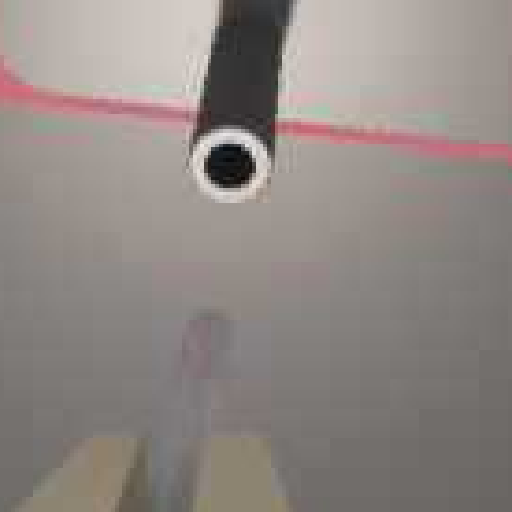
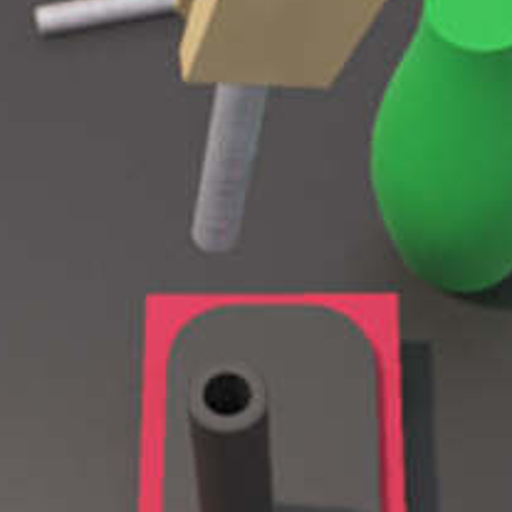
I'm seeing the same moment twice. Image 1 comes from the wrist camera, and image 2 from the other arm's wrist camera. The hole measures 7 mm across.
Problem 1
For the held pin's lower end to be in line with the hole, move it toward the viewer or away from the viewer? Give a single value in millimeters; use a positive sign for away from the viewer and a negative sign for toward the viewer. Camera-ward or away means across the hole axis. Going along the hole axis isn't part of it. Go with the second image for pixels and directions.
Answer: 0.6
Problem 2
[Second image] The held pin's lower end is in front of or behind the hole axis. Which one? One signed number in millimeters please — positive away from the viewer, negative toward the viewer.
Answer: -0.6
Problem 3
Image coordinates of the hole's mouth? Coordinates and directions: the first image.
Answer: (230, 166)
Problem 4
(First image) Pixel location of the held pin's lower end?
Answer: (211, 332)
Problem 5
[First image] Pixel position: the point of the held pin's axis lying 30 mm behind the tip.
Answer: (188, 459)
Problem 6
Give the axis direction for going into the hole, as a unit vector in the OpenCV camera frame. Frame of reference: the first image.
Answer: [0.01, -0.25, 0.97]
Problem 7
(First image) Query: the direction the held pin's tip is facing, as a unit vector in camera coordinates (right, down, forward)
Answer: [0.00, -0.11, 0.99]
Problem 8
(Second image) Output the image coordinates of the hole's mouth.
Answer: (227, 394)
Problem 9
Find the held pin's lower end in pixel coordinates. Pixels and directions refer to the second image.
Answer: (214, 235)
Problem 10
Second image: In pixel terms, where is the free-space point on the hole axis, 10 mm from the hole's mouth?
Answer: (224, 360)
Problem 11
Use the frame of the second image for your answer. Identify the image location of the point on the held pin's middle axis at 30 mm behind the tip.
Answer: (240, 95)
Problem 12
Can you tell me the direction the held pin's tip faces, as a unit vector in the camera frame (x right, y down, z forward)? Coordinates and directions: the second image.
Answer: [-0.03, 0.55, 0.83]
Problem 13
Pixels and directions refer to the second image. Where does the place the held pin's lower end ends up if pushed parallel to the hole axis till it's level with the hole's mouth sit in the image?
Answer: (227, 397)
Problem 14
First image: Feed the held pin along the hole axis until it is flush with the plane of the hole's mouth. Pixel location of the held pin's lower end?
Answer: (234, 166)
